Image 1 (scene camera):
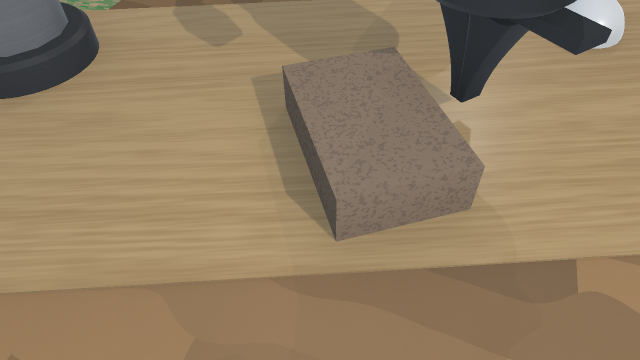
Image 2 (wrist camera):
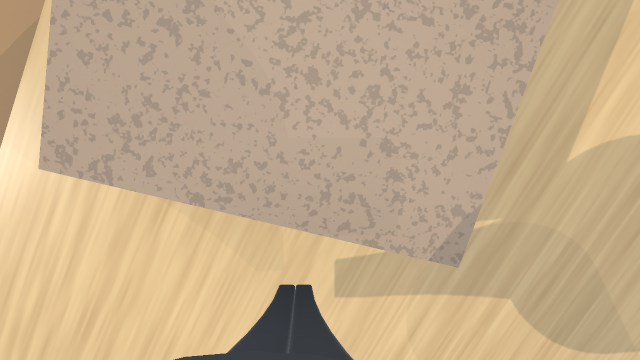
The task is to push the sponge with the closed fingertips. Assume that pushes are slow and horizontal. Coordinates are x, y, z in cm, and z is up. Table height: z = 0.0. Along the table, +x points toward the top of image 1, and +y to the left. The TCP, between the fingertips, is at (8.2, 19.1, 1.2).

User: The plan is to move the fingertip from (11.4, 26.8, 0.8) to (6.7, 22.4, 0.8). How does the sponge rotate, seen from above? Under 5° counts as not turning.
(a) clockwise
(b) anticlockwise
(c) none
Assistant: a
